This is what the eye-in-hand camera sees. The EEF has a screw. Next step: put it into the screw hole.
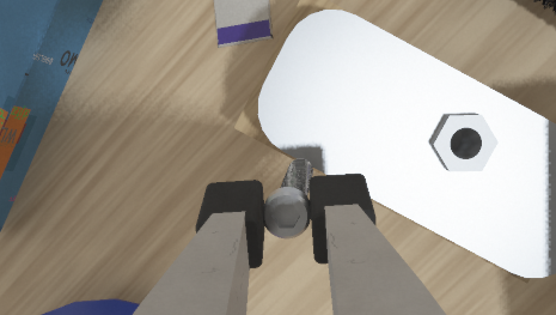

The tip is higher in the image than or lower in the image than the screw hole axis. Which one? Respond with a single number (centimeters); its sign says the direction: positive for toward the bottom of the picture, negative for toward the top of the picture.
+0.62
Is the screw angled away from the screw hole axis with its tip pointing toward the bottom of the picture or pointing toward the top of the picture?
up
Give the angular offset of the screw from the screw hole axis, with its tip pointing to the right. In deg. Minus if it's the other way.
+4.1
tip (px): (300, 170)
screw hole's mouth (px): (466, 143)
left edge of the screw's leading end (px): (288, 170)
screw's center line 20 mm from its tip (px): (293, 191)
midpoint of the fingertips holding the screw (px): (286, 200)
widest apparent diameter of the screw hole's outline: 32 px
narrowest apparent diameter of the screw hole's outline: 31 px
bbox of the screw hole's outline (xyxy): [450, 127, 481, 159]
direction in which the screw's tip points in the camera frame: [0.08, -0.26, 0.96]
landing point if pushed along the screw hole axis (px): (300, 169)
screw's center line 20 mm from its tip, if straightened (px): (300, 179)
